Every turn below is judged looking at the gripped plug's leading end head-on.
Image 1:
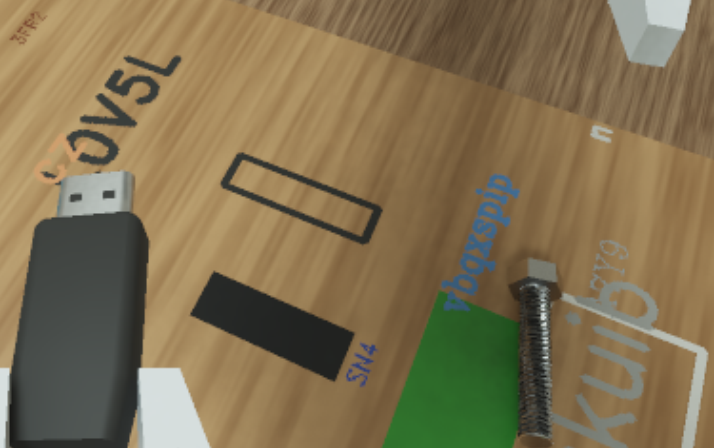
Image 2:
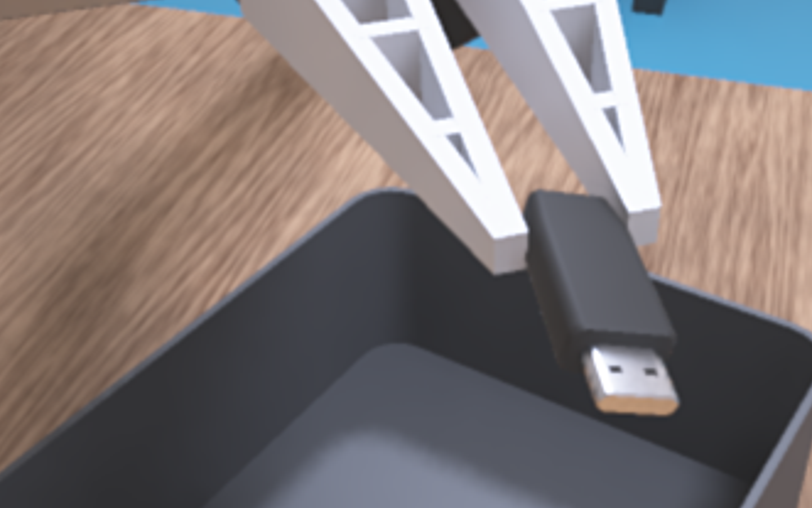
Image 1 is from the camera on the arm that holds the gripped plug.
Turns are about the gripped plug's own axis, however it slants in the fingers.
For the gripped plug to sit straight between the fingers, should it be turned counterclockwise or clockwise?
Counterclockwise
